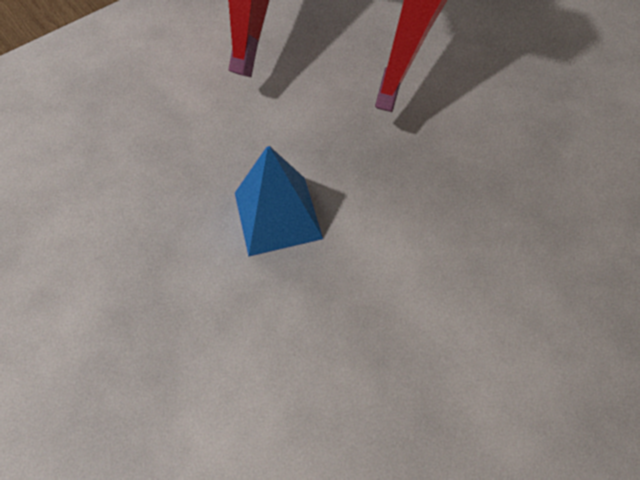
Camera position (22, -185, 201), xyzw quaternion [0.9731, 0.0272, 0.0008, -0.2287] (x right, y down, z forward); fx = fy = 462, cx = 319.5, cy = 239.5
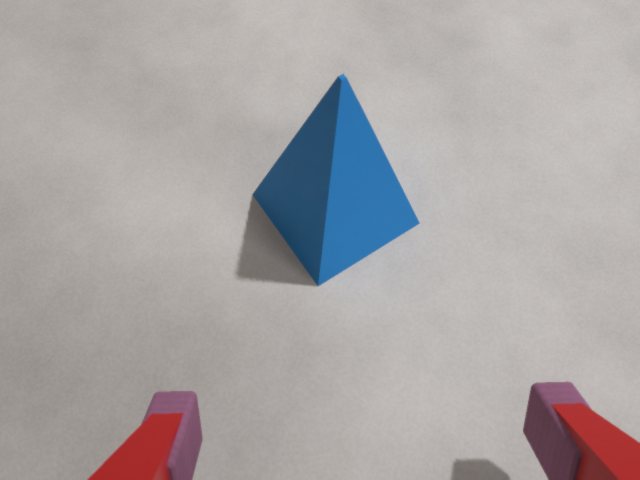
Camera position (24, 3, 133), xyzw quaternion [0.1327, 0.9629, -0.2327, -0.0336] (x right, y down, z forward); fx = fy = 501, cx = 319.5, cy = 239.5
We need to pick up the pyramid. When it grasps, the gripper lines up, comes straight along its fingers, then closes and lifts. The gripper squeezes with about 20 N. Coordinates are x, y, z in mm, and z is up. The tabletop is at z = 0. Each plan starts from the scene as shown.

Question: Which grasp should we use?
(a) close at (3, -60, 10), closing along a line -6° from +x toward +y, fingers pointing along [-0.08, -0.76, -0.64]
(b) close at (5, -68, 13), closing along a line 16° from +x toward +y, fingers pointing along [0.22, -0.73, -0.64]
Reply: (b)

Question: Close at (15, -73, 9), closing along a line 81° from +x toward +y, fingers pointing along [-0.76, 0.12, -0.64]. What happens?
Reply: A finger catches its edge, and pushes it aside.
